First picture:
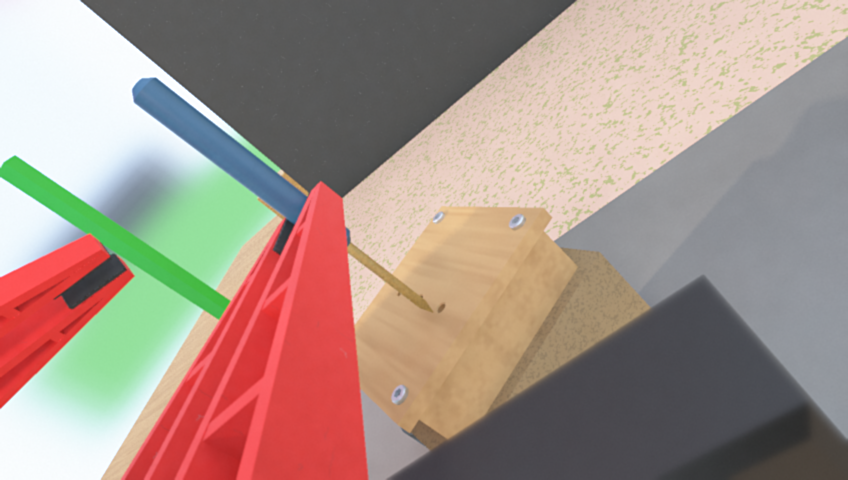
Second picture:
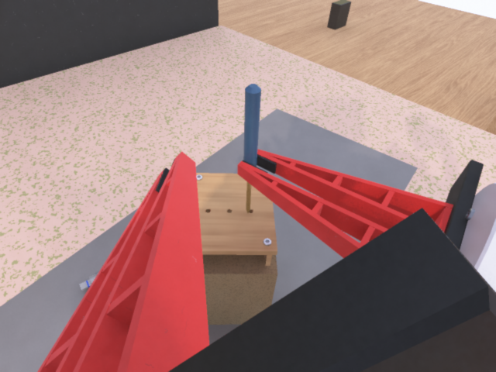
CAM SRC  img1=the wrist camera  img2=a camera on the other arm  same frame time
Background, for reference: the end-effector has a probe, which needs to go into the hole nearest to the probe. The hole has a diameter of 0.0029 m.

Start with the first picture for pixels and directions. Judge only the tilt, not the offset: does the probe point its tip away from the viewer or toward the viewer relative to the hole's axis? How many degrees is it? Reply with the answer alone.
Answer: 0°

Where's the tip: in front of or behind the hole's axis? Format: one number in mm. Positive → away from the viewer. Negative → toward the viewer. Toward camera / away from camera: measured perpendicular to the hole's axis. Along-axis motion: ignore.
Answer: 2
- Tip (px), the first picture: [432, 312]
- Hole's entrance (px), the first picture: [440, 307]
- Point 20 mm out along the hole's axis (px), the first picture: [386, 262]
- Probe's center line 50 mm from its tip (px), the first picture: [280, 194]
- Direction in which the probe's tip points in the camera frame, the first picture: [0.71, 0.59, 0.38]
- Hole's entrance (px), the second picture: [250, 210]
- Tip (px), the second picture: [247, 213]
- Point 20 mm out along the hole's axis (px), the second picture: [252, 188]
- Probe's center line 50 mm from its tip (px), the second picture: [250, 150]
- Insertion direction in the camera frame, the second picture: [-0.04, 0.71, 0.70]
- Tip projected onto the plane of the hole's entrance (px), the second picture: [247, 213]
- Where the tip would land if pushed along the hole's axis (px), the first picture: [433, 312]

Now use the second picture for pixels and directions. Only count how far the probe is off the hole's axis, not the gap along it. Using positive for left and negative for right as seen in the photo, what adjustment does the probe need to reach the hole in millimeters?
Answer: -2 mm

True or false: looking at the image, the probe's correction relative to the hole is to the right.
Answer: True

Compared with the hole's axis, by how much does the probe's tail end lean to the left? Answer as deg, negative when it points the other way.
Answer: 1
